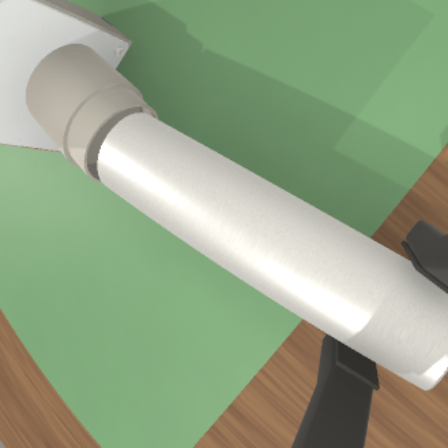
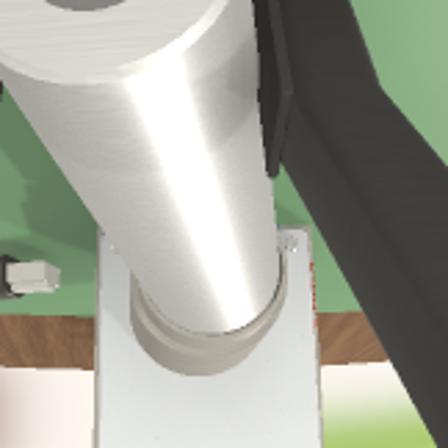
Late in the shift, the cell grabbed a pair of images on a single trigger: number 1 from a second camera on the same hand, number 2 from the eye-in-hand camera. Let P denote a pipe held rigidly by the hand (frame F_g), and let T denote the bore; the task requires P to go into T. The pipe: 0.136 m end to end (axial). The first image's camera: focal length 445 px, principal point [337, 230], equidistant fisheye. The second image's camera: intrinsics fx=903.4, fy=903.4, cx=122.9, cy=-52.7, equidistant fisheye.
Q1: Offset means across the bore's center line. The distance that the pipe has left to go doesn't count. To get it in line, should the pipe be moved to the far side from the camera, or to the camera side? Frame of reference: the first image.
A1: To the far side from the camera, 2.1 mm.
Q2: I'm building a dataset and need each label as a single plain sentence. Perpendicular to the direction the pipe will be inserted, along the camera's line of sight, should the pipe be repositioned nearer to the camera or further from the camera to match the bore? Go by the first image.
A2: It should be repositioned further from the camera.
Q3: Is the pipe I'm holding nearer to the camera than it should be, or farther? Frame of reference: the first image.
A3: It's nearer than it should be.
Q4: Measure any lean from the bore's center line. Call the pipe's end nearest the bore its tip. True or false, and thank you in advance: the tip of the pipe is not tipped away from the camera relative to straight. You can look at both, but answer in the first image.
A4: False
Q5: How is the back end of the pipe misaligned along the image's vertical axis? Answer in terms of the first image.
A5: Tilted up
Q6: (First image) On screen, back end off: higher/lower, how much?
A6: Higher, 9.3°
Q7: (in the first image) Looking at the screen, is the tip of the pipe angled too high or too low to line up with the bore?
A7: Too low
